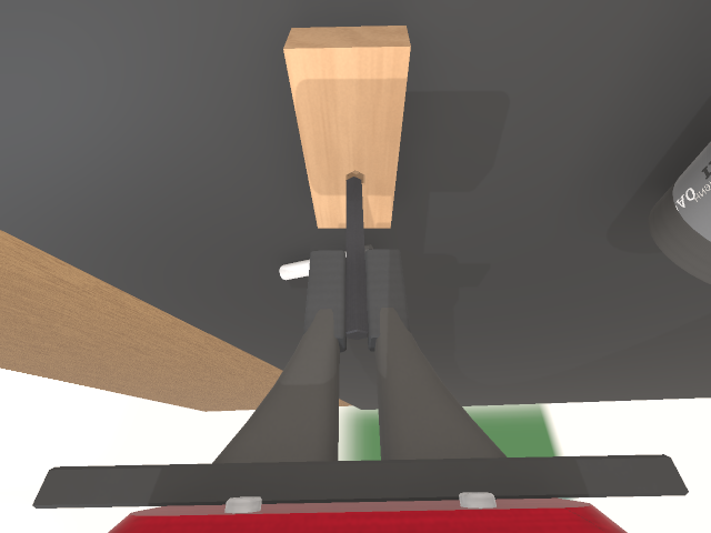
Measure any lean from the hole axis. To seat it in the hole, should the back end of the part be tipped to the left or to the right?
left

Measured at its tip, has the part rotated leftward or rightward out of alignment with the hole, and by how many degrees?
Leftward, 2°

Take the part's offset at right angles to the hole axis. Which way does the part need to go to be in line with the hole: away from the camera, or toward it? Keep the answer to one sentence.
It needs to go away from the camera.

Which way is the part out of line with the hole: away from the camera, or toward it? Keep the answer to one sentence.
It is out of line toward the camera.
